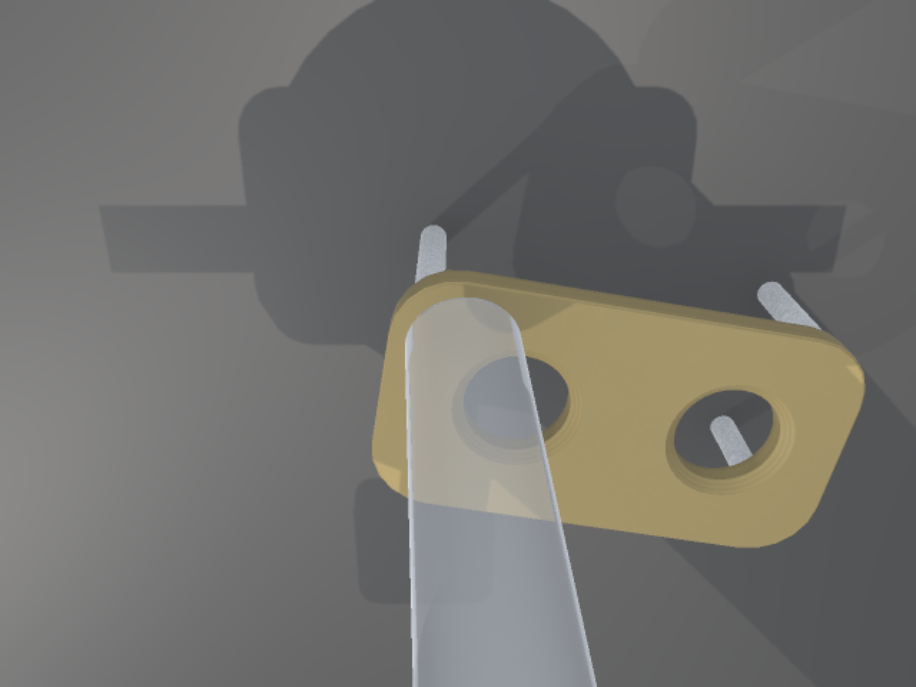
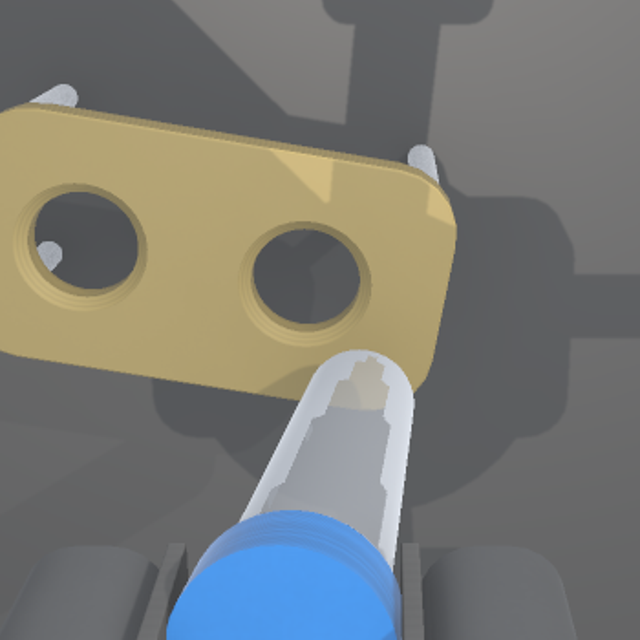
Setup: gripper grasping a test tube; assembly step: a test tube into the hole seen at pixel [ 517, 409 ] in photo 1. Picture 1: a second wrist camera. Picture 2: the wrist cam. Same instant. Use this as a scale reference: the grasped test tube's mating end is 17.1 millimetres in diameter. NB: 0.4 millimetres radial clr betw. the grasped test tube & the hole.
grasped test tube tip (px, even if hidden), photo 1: (462, 342)
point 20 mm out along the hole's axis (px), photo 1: (526, 479)
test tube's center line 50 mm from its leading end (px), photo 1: (497, 635)
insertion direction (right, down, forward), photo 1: [0.00, -0.43, 0.90]
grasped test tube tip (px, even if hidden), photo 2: (360, 401)
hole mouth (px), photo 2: (304, 285)
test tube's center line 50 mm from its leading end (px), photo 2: (322, 526)
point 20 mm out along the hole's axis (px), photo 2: (294, 333)
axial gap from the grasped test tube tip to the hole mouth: 8.5 mm
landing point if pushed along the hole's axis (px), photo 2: (361, 378)
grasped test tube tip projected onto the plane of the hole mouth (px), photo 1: (462, 318)
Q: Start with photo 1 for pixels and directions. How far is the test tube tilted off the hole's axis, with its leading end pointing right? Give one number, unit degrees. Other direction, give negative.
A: -3
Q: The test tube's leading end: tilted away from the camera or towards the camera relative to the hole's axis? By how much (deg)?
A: towards, 10 degrees
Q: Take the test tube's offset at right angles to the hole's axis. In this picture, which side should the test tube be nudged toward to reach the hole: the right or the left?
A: It should be nudged toward the right.
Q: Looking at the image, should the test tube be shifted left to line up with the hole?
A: No
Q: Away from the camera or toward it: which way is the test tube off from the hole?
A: toward
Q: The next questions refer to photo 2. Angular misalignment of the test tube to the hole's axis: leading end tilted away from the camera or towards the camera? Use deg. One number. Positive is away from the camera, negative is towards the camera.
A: 10
